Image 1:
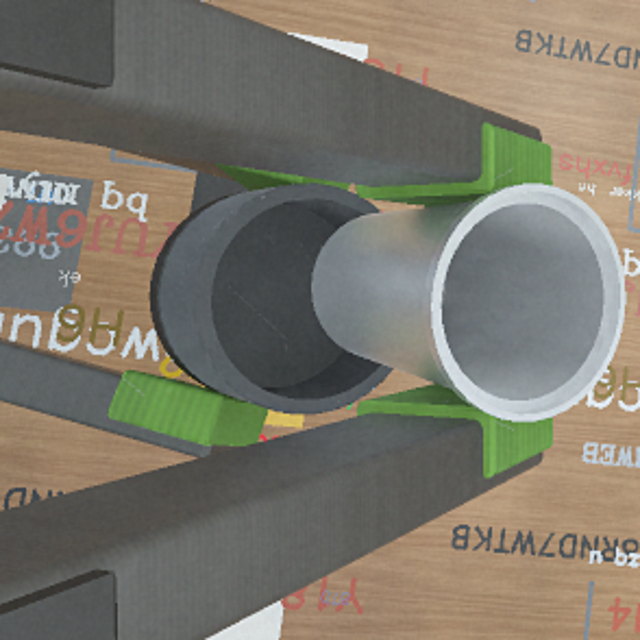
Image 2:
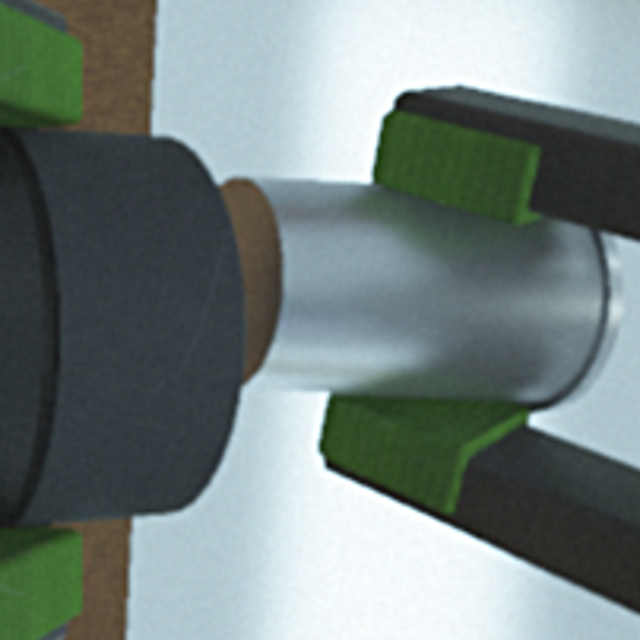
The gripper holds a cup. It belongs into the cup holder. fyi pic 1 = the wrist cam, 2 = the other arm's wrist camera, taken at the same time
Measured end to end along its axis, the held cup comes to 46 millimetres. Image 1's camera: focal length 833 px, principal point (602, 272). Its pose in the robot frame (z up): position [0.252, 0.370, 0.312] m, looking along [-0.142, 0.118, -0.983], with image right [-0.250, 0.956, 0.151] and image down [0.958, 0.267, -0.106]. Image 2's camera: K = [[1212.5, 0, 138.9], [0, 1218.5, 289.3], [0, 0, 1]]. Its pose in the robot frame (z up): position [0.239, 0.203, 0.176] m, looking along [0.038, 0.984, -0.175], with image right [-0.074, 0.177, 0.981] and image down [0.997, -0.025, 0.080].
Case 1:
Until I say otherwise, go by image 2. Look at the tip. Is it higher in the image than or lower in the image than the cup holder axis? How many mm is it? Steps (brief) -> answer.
Tip at (231, 282), cup holder at (157, 324)
Gap along the axis ≈ 12.5 mm
Pushed straight in, it lands at (137, 282)
Its miss has a component of 42.1 px toward the top of the picture
Scale that way ≈ 8.69 px/mm
Offset = 42.1 / 8.69 = 4.8 mm
Answer: higher, 4.8 mm

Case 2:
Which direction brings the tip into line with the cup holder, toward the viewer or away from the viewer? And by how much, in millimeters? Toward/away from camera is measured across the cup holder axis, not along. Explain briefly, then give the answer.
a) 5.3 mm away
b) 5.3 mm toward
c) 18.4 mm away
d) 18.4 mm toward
Image 2: tip at (231, 282), cup holder at (157, 324)
Image 1: tip at (383, 285), cup holder at (317, 299)
Let g be the gap along the axis, d the offset away from image 2's camera, and s the offset downward in image 2
s ≈ -4.8 mm
In image 2 it looks 9.2 mm out along the axis: 0.91 g - 0.42 d - 0.01 s = 9.2
In image 1 it looks 10.8 mm out along the axis: 0.4 g + 0.89 d - 0.23 s = 10.8
Solving: g = 12.5 mm, d = 5.3 mm
Answer: b

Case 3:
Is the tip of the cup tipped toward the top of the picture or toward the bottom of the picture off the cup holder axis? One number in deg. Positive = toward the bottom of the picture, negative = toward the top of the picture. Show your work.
Tip at (231, 282)
30 mm back along its center line: (435, 291)
If it were straight, that would be at (431, 283)
The difference has a component of 8.0 px toward the bottom of the picture
At about 7.63 px/mm, that's 8.0 / 7.63 = 1.0 mm
Its rear end leans asin(1.0 / 30) = 2° that way, so its tip points toward the top of the picture
Answer: -2

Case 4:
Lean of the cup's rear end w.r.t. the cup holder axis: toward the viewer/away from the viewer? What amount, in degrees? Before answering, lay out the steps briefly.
Tip at (231, 282)
30 mm back along its center line: (435, 291)
If it were straight, that would be at (431, 283)
The difference has a component of 3.6 px toward the viewer
At about 4.78 px/mm, that's 3.6 / 4.78 = 0.8 mm
Its rear end leans asin(0.8 / 30) = 2° that way, so its tip points away from the viewer
Answer: toward, 2°
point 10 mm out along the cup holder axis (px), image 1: (341, 301)
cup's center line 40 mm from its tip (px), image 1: (510, 300)
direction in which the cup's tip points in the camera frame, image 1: [-0.65, -0.04, 0.76]
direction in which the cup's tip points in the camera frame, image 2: [-0.92, -0.03, -0.39]
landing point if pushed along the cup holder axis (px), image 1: (351, 284)
